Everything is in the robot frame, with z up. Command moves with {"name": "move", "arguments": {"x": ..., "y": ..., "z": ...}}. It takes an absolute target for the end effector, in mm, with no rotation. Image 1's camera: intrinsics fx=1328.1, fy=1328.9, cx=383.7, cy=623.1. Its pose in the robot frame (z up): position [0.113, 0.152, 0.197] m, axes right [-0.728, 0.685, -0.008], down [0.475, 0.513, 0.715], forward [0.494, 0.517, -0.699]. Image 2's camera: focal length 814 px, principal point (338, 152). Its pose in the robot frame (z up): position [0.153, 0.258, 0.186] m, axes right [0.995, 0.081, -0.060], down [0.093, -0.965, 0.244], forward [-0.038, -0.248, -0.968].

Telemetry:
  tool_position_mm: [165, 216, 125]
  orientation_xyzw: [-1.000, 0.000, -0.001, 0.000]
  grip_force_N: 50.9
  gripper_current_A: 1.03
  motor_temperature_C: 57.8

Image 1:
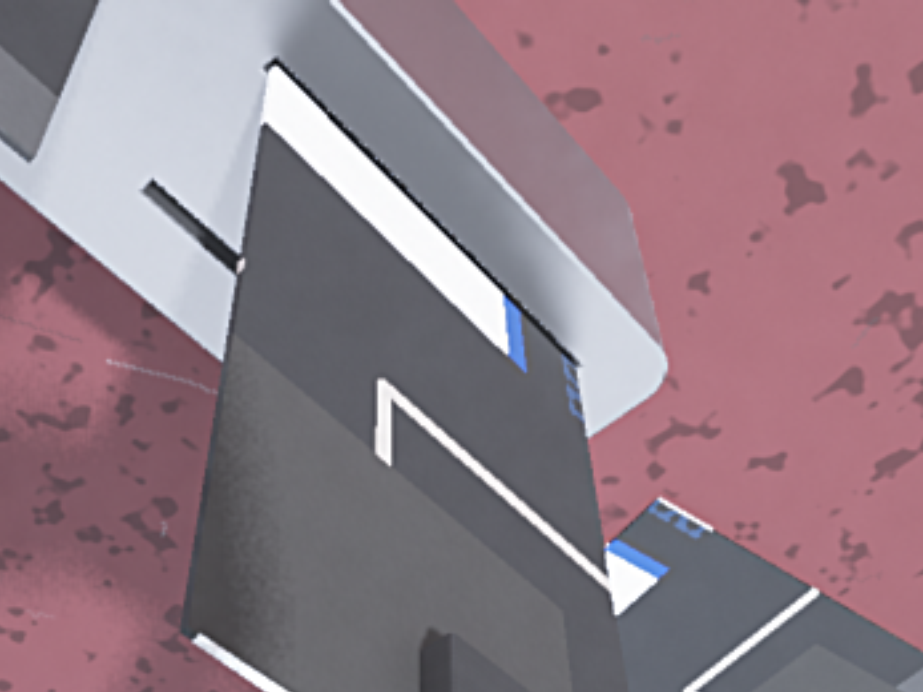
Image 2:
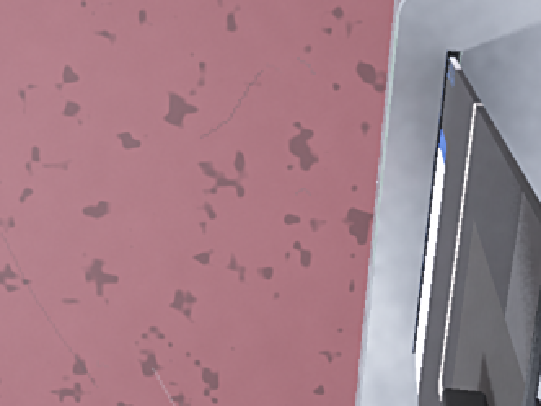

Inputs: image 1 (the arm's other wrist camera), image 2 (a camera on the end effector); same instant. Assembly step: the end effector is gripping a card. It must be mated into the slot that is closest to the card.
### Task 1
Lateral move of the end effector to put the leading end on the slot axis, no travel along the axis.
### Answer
{"name": "move", "arguments": {"x": 165, "y": 216, "z": 125}}
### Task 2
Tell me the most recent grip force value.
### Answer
50.9 N
